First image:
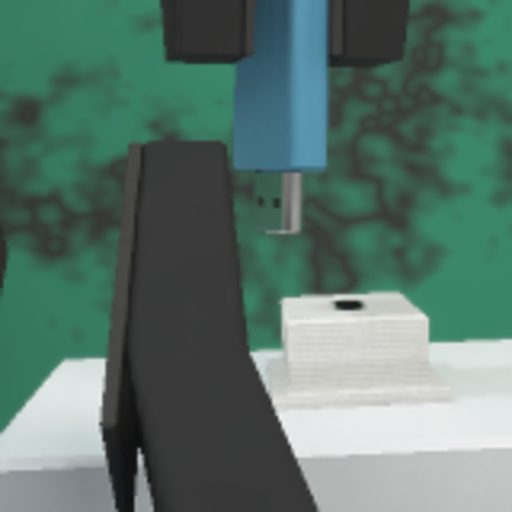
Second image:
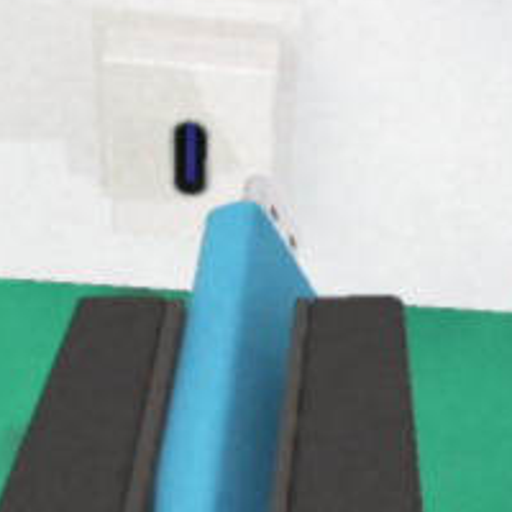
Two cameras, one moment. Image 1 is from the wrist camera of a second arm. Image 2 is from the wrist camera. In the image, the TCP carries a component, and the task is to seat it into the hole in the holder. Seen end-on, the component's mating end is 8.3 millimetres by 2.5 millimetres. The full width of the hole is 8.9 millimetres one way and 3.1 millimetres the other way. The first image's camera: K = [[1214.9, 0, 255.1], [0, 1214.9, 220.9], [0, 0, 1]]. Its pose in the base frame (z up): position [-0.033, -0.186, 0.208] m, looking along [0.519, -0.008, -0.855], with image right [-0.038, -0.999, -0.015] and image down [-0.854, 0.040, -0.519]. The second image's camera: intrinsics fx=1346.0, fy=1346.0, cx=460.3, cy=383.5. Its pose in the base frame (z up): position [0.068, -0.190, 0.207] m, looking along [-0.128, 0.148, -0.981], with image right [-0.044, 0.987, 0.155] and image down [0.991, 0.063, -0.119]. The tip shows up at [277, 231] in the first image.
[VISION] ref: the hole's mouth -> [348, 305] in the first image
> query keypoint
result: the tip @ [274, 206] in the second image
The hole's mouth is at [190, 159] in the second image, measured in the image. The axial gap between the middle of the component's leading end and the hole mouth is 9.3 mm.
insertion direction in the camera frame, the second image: [-0.06, -0.75, 0.66]
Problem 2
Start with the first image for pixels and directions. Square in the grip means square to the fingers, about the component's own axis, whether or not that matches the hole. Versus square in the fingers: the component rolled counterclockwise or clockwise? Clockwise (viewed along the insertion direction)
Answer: counterclockwise
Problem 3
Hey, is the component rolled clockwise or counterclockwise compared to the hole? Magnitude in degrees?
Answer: counterclockwise, 29°
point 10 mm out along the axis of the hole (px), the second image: [181, 229]
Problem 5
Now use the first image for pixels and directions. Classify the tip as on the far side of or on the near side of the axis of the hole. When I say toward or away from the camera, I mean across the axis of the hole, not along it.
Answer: near side
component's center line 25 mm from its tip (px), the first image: [280, 12]
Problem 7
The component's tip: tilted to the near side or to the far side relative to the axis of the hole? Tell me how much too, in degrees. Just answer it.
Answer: near side, 1°
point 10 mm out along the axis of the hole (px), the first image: [345, 220]
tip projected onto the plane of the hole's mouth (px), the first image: [280, 311]
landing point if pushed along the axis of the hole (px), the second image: [277, 142]
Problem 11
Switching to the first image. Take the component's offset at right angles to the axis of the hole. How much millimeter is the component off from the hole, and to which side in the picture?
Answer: 8 mm to the left
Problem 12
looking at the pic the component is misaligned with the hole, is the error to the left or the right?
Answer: to the left
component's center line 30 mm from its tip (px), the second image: [236, 470]
